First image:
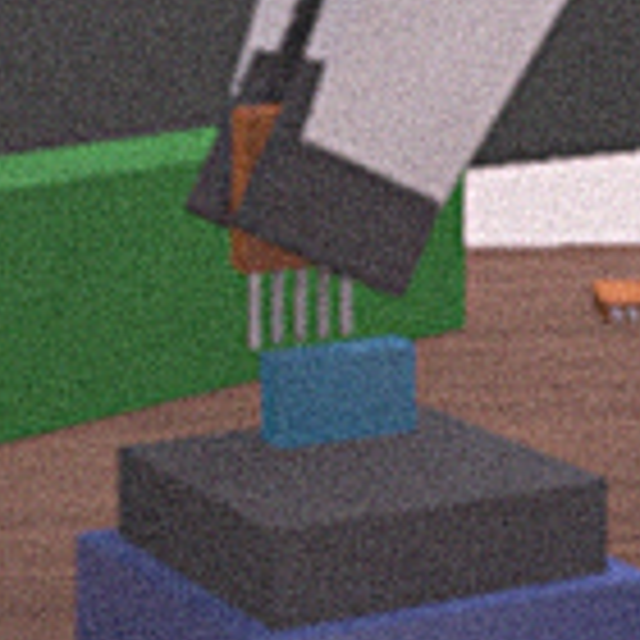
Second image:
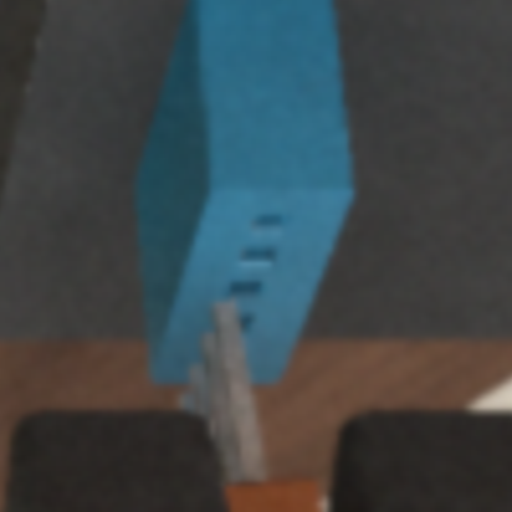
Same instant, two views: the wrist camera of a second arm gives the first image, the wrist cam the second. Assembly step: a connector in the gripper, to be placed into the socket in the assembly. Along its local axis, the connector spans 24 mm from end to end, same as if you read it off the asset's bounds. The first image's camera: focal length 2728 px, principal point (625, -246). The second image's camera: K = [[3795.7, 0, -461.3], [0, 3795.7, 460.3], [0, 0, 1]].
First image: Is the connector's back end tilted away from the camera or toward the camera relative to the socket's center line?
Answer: toward
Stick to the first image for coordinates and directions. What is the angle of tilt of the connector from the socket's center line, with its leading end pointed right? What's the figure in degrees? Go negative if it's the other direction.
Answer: -1
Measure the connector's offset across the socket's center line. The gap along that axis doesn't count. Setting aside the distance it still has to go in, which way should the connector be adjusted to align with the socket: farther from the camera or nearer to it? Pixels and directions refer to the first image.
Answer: Farther
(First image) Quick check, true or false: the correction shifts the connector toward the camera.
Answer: False
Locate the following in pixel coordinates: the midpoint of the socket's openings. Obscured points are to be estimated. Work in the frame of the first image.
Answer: (339, 348)
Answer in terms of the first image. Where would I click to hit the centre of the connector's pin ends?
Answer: (299, 339)
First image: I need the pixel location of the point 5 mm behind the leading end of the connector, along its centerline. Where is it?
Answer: (300, 290)
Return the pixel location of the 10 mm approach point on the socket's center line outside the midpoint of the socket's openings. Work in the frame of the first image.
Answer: (339, 250)
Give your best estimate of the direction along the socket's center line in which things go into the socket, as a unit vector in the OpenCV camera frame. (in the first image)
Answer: [0.00, 1.00, -0.01]
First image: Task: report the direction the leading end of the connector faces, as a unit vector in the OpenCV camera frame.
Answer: [-0.03, 1.00, 0.07]
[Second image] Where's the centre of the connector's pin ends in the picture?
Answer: (201, 366)
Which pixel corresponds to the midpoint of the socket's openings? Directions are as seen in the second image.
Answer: (246, 290)
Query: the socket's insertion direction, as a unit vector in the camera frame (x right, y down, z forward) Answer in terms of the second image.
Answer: [0.00, -0.90, 0.43]
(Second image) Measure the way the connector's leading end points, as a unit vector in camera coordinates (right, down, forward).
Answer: [-0.08, -0.91, 0.41]
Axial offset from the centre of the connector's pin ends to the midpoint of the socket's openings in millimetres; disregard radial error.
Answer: 1 mm
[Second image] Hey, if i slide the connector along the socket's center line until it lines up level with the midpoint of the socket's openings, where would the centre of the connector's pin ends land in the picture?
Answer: (198, 339)
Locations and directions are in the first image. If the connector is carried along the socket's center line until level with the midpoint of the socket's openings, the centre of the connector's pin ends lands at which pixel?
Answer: (299, 350)
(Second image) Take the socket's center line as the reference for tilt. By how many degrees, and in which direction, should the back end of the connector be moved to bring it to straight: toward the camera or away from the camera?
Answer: 2°, toward the camera
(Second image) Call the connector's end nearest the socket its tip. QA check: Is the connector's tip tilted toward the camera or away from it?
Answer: The tip is tilted 2° toward the camera.
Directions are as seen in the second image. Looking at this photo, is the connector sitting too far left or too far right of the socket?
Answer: It's sitting too far left.
